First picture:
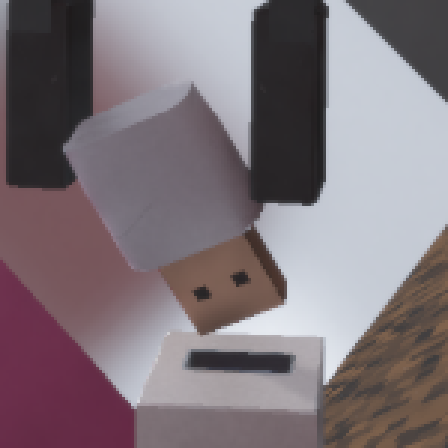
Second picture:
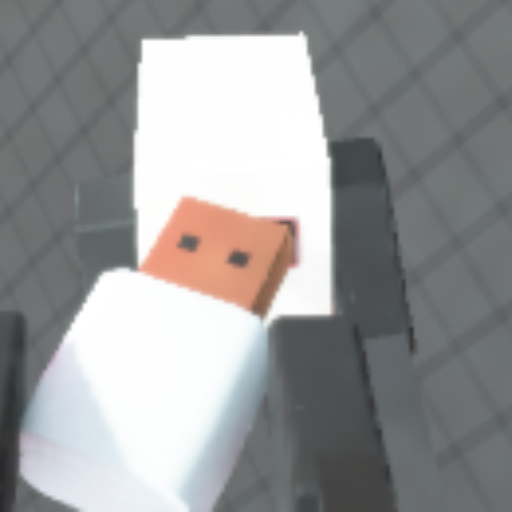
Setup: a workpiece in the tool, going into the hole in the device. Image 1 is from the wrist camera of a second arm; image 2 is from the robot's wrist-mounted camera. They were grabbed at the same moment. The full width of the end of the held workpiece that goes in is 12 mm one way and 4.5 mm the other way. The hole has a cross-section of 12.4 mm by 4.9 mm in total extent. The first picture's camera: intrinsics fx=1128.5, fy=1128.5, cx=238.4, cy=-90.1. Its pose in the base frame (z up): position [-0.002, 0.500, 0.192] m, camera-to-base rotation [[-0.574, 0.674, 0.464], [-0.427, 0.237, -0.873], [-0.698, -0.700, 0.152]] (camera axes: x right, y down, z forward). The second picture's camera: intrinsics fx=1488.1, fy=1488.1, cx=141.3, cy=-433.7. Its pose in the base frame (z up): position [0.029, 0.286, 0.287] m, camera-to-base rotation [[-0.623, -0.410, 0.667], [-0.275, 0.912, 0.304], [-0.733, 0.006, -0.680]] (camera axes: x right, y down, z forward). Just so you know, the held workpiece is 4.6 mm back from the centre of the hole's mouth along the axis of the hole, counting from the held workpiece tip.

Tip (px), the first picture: (244, 309)
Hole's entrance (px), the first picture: (239, 362)
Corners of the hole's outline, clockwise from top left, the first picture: (191, 350), (291, 355), (289, 373), (184, 368)
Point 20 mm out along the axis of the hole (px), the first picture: (238, 198)
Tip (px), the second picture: (237, 225)
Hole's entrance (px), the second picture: (236, 243)
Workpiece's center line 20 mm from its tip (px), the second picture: (152, 389)
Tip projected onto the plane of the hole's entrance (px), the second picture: (236, 200)
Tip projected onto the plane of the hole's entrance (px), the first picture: (244, 345)

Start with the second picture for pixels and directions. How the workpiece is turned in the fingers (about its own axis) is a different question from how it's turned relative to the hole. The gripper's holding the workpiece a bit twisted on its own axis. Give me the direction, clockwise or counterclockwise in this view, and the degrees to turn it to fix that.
Clockwise, 6°

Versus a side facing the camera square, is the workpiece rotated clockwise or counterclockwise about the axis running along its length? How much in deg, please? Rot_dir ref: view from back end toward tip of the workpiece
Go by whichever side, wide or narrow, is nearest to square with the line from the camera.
Counterclockwise, 23°

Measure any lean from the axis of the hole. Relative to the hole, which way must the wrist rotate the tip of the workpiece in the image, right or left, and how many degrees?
Left, 26 degrees

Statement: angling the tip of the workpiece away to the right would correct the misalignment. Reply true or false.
false

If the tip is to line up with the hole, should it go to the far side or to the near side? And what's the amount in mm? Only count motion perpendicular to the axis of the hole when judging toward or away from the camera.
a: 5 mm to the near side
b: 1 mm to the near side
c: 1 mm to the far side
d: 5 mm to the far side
d

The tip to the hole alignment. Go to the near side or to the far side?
Far side

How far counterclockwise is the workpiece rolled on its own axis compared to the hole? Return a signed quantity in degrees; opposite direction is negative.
-2

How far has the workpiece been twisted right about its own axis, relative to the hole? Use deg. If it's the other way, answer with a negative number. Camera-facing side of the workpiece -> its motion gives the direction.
2

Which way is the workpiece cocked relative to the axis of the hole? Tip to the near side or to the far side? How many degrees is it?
Near side, 16°
